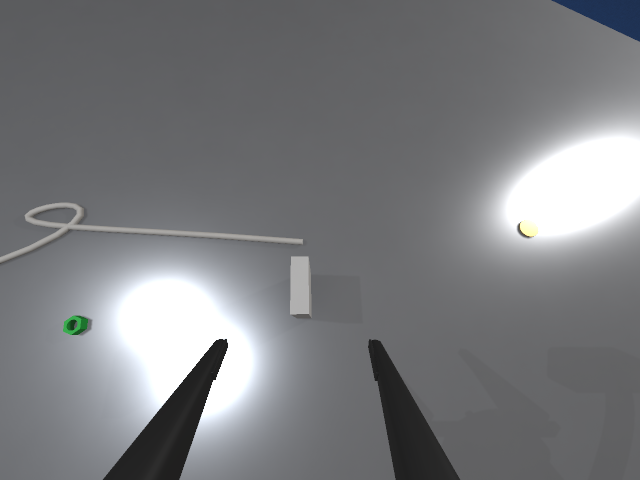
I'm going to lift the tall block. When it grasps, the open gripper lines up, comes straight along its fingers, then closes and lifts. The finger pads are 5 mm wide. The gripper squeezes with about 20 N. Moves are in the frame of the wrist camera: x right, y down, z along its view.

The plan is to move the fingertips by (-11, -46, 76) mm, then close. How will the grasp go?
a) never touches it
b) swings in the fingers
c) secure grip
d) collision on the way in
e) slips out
a

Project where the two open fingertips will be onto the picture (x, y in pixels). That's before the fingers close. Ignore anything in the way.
(248, 244) and (336, 245)

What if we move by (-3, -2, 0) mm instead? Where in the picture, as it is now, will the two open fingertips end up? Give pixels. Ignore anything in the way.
(220, 337) and (361, 338)

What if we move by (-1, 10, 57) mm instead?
(254, 325) and (352, 325)
